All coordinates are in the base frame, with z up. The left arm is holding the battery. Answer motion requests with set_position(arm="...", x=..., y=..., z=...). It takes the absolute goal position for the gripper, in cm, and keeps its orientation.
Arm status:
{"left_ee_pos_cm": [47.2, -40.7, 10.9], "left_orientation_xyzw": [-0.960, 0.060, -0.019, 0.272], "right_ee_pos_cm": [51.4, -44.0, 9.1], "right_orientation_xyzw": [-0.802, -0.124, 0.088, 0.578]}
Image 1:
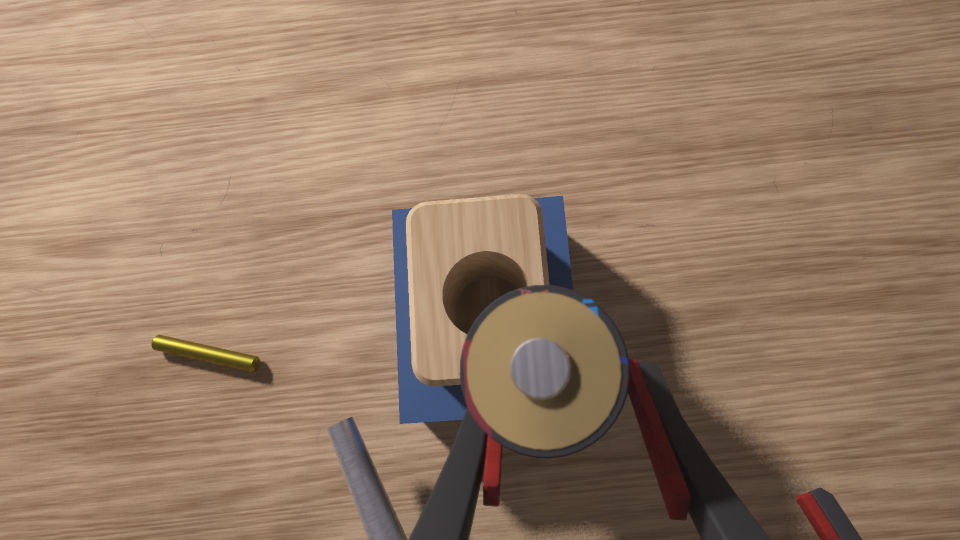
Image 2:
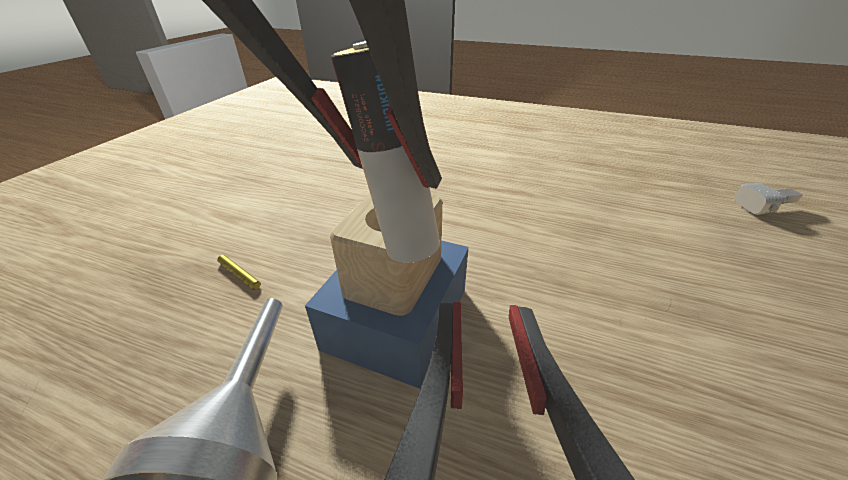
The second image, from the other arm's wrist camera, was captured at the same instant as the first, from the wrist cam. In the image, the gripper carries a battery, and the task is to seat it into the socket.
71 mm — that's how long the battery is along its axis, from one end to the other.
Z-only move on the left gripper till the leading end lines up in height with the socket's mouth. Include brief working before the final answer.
Now at [47.2, -40.7, 10.9]
Move by [0.0, 0.0, -0.6]
x: 47.2 + 0.0 = 47.2
y: -40.7 + 0.0 = -40.7
z: 10.9 - 0.6 = 10.3
Final answer: set_position(arm="left", x=47.2, y=-40.7, z=10.3)
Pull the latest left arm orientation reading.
[-0.960, 0.060, -0.019, 0.272]
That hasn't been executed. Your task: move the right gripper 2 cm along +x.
set_position(arm="right", x=53.4, y=-44.0, z=9.1)
